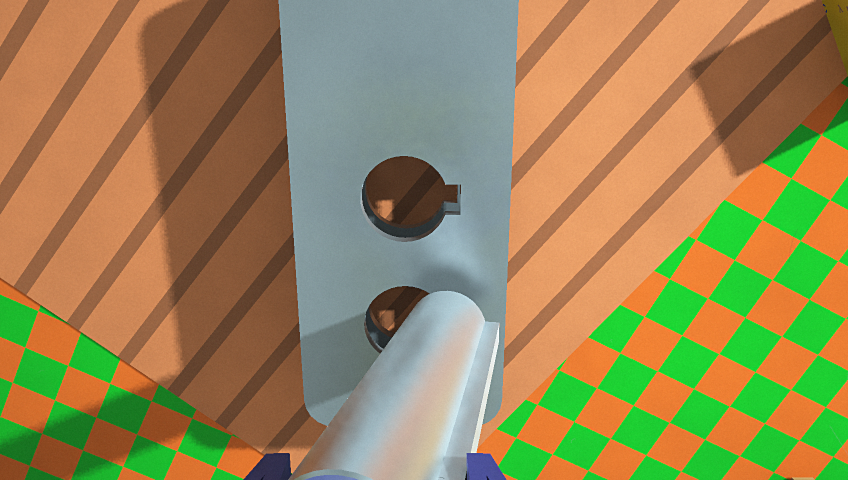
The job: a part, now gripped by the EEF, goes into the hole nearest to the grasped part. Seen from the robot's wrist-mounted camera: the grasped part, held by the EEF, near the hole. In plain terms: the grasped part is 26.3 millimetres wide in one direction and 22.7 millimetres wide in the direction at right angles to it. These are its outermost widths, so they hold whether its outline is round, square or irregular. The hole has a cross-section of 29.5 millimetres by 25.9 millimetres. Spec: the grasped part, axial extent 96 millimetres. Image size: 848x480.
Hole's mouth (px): (405, 324)
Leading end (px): (447, 328)
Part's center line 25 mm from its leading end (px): (432, 359)
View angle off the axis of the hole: 25 deg
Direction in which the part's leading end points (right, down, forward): [0.19, -0.17, 0.97]
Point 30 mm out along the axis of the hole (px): (402, 372)
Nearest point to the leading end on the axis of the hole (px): (404, 342)
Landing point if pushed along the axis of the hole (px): (445, 310)

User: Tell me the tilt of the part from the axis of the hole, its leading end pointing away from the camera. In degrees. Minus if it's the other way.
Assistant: 7

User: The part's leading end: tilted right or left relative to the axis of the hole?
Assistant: Right

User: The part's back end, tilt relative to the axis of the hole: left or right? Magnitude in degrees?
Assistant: 11 deg left

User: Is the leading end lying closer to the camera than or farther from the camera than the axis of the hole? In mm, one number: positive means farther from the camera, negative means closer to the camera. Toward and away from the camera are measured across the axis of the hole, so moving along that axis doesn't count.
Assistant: -4.6

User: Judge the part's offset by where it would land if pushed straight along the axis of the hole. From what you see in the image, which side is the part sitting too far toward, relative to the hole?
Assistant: The right
